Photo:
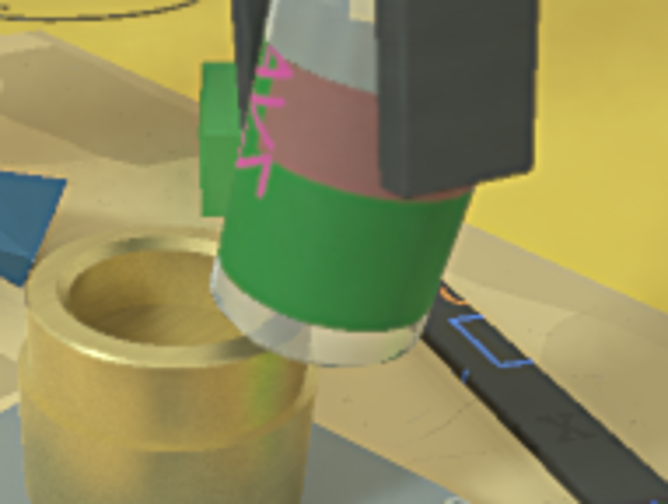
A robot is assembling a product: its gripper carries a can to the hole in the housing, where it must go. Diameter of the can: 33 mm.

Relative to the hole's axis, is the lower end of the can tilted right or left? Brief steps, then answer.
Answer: Lower end at (311, 311)
30 mm back along its center line: (364, 133)
If it were straight, that would be at (334, 127)
The difference has a component of 29.6 px right
At about 7.27 px/mm, that's 29.6 / 7.27 = 4.1 mm
Its back end leans asin(4.1 / 30) = 8° that way, so its lower end points left
Answer: left
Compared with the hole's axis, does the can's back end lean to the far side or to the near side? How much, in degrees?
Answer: near side, 2 degrees
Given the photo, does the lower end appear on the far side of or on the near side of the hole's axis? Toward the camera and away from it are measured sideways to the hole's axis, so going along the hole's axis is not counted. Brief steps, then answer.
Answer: Lower end at (311, 311), hole at (169, 285)
Gap along the axis ≈ 2.2 mm
Pushed straight in, it lands at (310, 323)
Its miss has a component of 27.3 px to the near side
Scale that way ≈ 3.04 px/mm
Offset = 27.3 / 3.04 = 9.0 mm
Answer: near side
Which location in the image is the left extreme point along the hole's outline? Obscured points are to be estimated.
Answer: (69, 278)
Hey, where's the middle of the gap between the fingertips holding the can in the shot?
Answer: (364, 148)
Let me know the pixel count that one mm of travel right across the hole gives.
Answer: 5.9
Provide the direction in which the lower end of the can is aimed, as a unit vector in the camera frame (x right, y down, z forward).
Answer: [-0.14, 0.83, 0.54]
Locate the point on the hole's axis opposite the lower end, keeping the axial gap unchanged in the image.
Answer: (169, 274)
